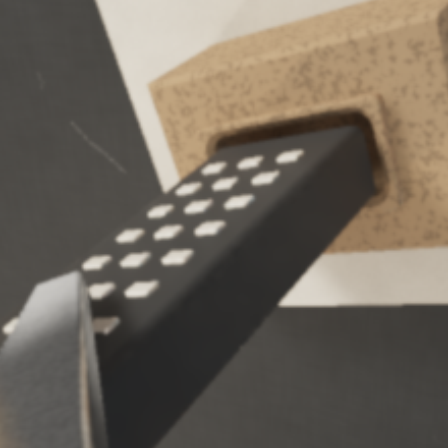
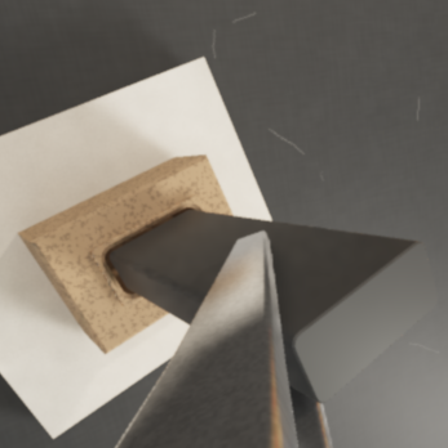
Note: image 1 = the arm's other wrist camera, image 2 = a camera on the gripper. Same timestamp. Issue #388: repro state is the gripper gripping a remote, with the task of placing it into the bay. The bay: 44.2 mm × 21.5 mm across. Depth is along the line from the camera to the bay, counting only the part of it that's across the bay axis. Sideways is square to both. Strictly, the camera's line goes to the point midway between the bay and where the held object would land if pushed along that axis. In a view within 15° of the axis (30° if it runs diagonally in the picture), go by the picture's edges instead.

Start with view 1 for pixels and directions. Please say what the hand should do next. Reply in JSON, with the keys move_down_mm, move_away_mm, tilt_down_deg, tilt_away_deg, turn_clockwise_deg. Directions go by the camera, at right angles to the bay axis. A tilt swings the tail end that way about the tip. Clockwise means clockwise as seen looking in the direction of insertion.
{"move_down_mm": -0.7, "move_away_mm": -0.4, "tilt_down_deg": 0, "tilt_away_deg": 0, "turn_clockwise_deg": 0}
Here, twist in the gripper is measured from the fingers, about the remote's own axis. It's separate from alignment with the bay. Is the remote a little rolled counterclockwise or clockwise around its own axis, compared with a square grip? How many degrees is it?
0°
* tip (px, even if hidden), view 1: (293,171)
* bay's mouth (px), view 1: (292,168)
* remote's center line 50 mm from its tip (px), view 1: (191,266)
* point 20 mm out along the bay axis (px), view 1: (255,202)
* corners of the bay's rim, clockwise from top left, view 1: (207,141), (366,111), (386,198), (231,215)
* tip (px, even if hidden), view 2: (161,248)
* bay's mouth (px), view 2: (162,250)
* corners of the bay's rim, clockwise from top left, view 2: (101,254), (194,203), (215,246), (128,299)
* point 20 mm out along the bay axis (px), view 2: (181,256)
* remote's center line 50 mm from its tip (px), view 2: (214,266)
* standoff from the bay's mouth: 0.2 mm
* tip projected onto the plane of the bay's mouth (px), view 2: (161,248)
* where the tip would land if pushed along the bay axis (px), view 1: (293,171)
